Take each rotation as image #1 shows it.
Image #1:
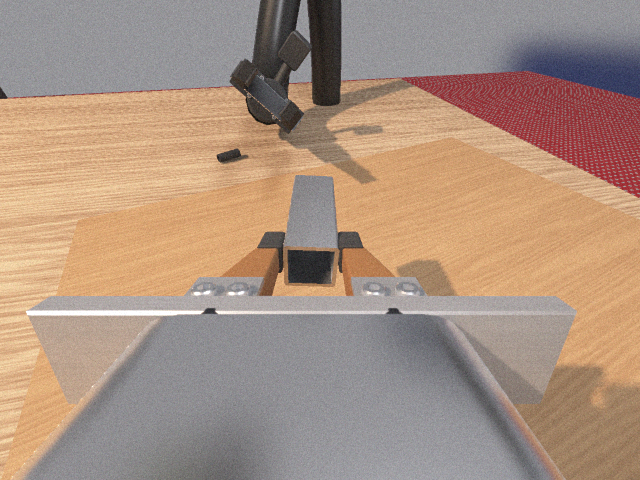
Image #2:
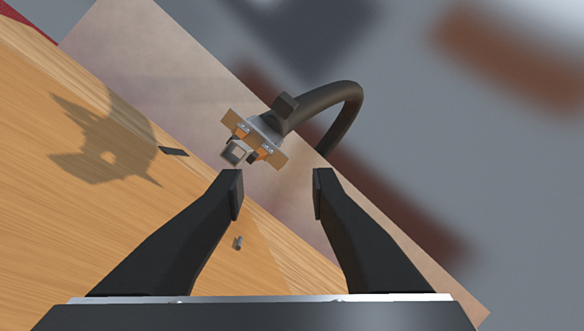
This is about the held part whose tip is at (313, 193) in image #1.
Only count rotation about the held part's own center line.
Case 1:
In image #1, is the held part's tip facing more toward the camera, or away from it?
Away

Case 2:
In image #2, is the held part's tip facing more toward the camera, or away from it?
Toward
